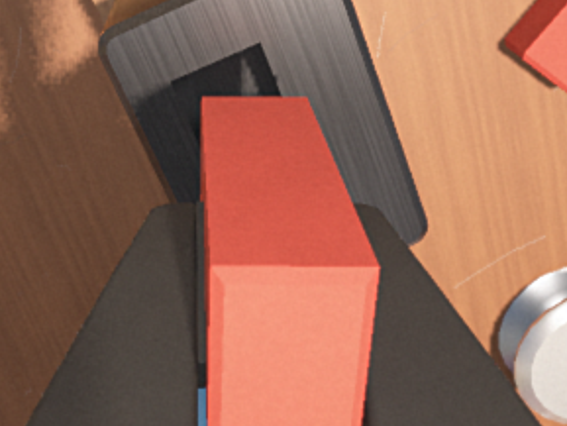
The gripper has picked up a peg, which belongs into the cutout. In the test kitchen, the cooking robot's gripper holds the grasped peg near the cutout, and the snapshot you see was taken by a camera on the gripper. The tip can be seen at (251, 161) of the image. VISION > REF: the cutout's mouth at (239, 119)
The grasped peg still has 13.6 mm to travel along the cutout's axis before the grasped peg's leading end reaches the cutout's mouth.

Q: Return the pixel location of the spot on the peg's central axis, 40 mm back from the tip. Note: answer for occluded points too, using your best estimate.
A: (279, 316)
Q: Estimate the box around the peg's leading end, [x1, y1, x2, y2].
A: [208, 103, 296, 216]
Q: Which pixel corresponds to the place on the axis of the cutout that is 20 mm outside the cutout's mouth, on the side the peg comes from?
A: (248, 169)
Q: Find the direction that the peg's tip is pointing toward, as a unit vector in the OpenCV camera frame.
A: [0.02, -0.46, 0.89]
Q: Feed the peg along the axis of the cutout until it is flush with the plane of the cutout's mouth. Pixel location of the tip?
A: (244, 128)
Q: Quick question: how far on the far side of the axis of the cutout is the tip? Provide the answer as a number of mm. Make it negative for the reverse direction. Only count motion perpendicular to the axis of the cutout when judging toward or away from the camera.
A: 2
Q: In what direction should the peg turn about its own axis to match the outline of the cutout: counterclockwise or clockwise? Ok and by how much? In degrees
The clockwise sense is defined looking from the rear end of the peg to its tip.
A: counterclockwise, 24 degrees
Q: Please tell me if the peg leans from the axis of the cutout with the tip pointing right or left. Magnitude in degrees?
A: 0 degrees
